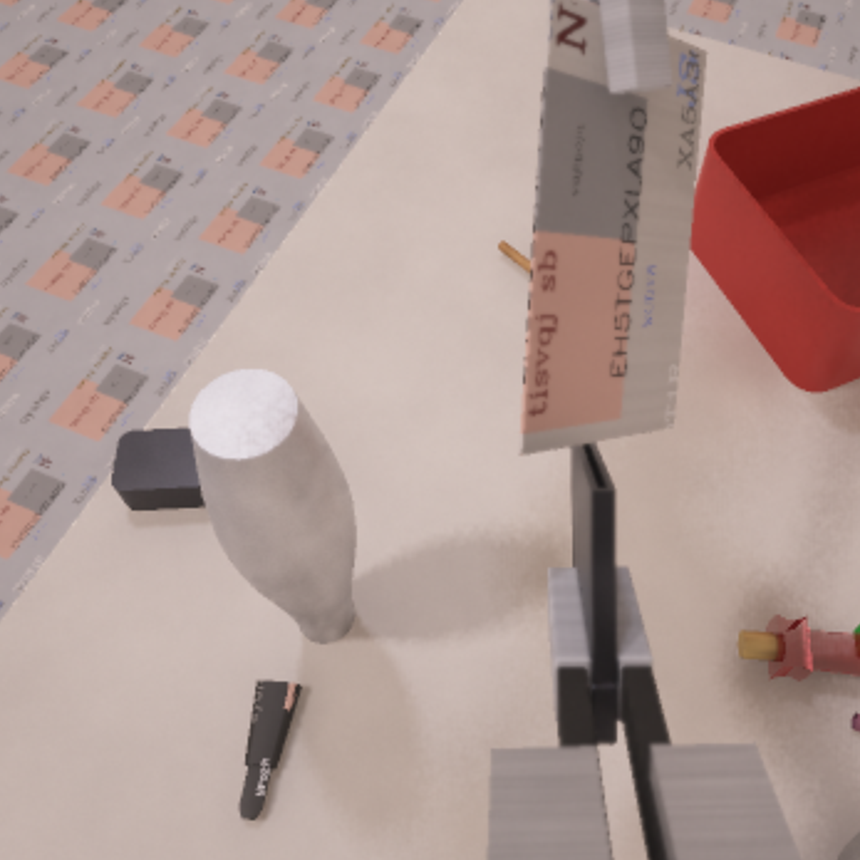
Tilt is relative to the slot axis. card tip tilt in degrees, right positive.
-5
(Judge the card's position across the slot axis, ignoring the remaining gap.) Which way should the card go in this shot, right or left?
It should go left.
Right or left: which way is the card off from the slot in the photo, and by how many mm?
Right, 3 mm
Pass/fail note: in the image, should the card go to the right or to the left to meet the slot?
To the left
